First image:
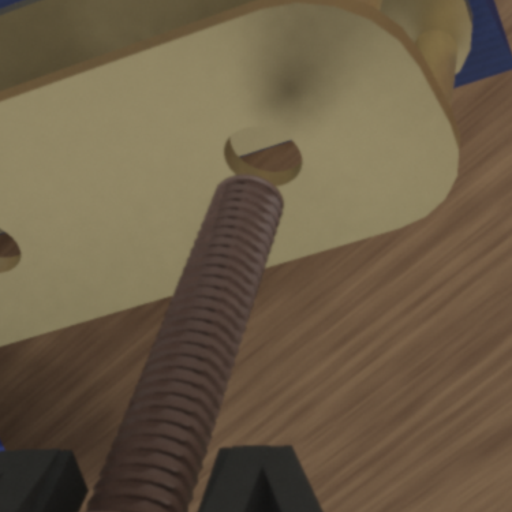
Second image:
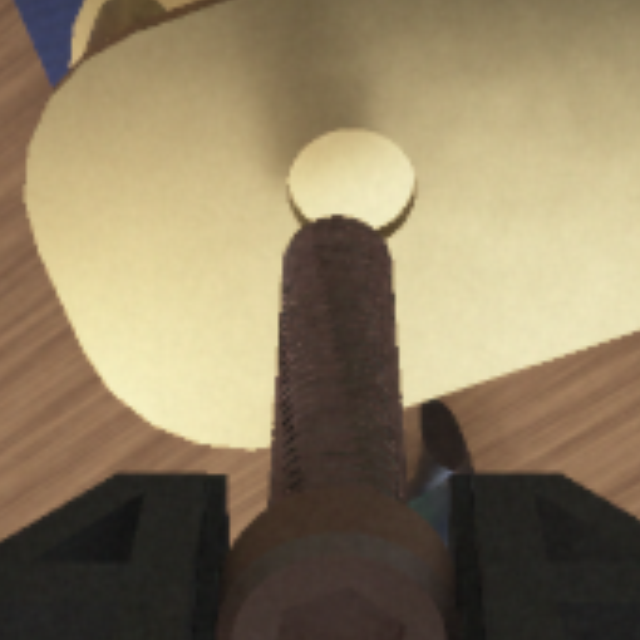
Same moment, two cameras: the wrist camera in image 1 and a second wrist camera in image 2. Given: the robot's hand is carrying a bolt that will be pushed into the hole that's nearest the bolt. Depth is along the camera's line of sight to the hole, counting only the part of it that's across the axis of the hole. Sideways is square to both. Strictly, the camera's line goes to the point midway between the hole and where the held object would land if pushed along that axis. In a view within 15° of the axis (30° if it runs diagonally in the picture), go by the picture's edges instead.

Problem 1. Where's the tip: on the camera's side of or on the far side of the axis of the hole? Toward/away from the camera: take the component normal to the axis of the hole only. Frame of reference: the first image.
Camera's side
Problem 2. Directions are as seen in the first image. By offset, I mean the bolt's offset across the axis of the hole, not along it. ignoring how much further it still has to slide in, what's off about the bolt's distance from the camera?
it's too close
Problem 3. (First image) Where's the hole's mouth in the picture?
(263, 157)
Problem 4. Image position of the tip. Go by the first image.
(250, 198)
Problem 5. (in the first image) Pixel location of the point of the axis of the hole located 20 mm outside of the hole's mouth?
(205, 317)
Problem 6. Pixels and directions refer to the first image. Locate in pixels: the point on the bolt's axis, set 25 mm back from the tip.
(161, 445)
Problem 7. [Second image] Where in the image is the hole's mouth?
(351, 189)
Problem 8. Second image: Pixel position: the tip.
(337, 264)
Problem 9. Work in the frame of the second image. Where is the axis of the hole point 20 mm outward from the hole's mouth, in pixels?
(354, 341)
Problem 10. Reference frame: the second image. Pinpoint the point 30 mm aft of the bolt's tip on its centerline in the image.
(338, 555)
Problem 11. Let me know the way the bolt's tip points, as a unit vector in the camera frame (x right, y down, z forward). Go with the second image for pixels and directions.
[0.00, -0.38, 0.93]
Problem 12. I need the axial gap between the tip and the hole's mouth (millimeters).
7.5 mm
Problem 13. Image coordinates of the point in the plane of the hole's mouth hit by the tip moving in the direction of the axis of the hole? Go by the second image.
(337, 211)
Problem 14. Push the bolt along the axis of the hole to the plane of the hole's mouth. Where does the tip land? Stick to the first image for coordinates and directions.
(269, 146)
